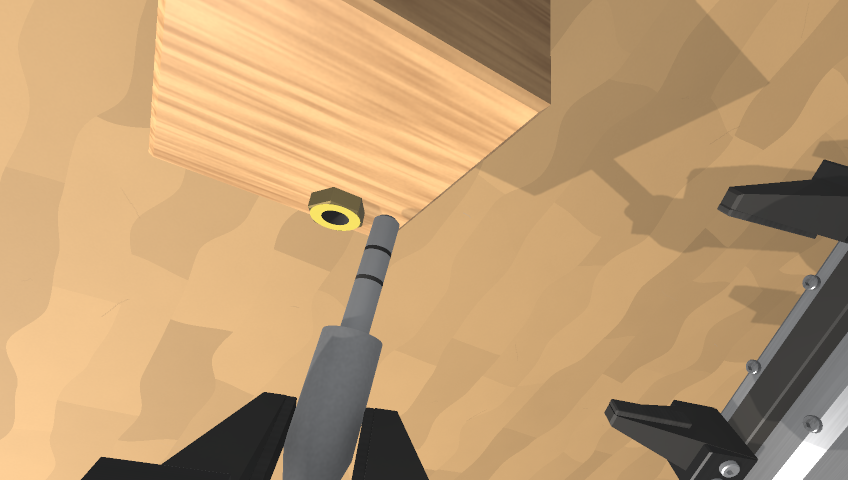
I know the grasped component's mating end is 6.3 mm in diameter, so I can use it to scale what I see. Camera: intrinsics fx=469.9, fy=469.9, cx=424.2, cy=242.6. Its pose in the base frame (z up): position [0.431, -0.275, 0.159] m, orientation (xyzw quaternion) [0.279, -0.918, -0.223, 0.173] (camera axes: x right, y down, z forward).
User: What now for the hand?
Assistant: Tilt the grasped component's back end 5° to the right, pivoting on its tip. Move the grasped component 13 mm to the left and 5 mm away from the viewer. Then guide it straight in.
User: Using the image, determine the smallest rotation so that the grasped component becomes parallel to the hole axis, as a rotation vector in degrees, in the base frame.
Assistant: [3, -4, 3]
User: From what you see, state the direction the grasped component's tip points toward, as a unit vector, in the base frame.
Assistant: [0.00, -0.62, -0.79]
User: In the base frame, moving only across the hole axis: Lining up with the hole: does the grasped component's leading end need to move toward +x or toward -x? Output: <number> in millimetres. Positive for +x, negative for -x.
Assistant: 9
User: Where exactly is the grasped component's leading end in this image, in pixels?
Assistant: (387, 219)
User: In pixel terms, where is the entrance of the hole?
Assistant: (335, 217)
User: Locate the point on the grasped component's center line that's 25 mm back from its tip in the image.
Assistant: (359, 315)
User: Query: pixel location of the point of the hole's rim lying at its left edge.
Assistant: (321, 214)
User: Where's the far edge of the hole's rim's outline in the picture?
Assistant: (334, 224)
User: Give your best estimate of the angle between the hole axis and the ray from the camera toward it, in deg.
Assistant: 61°
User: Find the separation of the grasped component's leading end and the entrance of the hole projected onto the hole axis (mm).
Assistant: 0 mm
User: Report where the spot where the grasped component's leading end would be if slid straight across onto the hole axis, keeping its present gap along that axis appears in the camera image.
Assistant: (334, 219)
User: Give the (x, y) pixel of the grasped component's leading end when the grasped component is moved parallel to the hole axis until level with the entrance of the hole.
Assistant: (387, 218)
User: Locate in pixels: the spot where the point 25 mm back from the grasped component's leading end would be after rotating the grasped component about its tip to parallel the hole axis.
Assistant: (369, 317)
